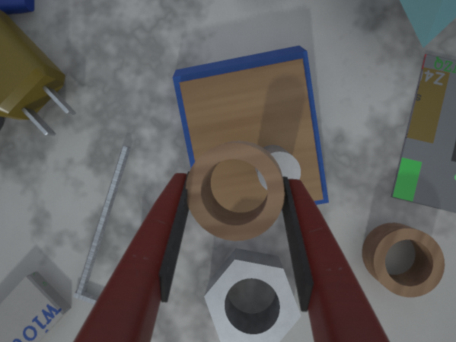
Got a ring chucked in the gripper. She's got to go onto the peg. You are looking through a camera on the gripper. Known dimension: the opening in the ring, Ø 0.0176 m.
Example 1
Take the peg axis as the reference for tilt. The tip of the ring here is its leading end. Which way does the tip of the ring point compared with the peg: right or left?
Right

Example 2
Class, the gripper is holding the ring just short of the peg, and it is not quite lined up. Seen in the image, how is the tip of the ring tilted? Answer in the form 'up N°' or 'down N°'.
down 3°

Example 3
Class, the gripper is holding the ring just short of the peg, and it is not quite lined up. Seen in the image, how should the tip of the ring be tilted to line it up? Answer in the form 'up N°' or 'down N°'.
up 3°

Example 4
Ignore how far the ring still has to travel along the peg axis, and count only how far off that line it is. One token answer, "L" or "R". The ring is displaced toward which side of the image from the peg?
L

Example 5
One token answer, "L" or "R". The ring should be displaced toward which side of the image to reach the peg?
R
